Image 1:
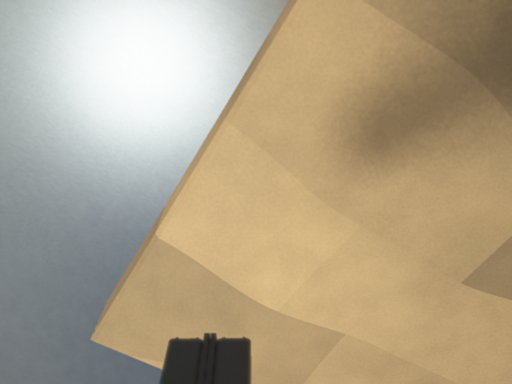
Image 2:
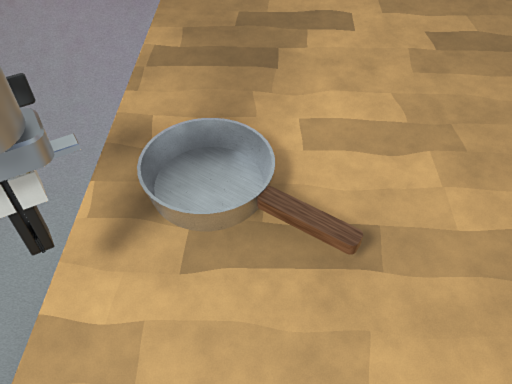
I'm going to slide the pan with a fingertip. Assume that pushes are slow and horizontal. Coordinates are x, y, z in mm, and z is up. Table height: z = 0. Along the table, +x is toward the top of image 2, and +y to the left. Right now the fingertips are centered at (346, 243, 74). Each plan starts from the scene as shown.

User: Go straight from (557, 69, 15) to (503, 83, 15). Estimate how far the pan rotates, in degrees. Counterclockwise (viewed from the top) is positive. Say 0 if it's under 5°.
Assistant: -13

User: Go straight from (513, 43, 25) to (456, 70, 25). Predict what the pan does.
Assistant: It slides, and turns clockwise by about 25° (seen from above).

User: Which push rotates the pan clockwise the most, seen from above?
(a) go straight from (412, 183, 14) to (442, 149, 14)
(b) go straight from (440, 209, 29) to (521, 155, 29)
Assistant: (b)

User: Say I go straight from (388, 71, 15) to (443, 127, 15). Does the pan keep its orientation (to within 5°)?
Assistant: No.

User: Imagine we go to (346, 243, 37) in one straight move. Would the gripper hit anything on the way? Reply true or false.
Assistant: false

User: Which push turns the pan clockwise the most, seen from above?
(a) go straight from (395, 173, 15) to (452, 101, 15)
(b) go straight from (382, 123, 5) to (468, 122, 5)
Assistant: (b)

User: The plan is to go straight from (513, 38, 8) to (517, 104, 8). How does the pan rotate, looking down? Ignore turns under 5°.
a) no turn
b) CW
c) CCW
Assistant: c

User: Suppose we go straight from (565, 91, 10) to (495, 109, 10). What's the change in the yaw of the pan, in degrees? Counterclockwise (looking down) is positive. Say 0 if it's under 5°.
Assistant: 0

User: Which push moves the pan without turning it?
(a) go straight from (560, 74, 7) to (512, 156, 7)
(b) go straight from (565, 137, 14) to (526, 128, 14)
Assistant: (b)

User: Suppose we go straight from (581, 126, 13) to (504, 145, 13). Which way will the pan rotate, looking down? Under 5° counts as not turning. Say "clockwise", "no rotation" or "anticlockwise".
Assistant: anticlockwise
